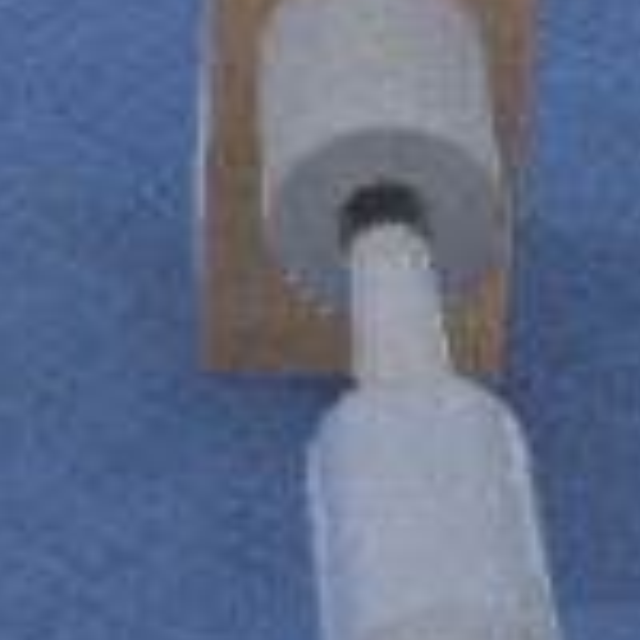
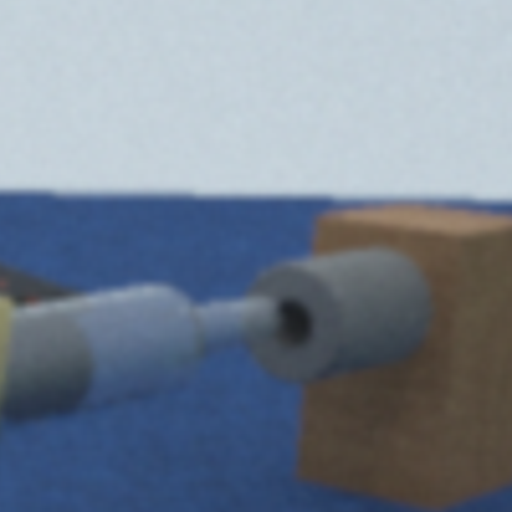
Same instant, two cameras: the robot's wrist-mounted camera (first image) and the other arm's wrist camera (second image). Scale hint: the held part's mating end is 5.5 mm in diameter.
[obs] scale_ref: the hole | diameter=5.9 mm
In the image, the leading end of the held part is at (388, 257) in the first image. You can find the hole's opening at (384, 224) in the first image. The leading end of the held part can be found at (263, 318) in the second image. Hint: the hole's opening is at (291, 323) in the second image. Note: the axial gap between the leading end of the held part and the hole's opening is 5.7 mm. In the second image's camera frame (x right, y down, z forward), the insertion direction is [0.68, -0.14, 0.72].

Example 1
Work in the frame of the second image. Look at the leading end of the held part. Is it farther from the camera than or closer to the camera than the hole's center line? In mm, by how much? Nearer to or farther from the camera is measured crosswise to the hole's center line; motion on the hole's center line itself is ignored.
Closer, 0.3 mm

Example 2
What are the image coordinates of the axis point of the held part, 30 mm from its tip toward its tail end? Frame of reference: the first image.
(430, 572)

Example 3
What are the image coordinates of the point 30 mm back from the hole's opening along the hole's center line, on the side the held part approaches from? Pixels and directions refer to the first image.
(411, 526)

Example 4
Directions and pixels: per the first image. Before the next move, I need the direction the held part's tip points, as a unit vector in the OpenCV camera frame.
[-0.02, -0.50, 0.86]

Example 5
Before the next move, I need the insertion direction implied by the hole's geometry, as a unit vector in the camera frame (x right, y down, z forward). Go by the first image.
[0.00, -0.50, 0.86]

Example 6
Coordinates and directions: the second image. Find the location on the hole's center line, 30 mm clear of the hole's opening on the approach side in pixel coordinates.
(135, 355)

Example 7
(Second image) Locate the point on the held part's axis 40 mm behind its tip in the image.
(47, 363)

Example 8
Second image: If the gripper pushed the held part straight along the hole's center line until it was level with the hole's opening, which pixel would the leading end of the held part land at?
(290, 312)

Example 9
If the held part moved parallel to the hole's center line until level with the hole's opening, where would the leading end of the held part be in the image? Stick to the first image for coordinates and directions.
(383, 205)

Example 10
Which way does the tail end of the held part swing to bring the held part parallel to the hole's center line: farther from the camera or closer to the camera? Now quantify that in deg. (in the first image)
0°
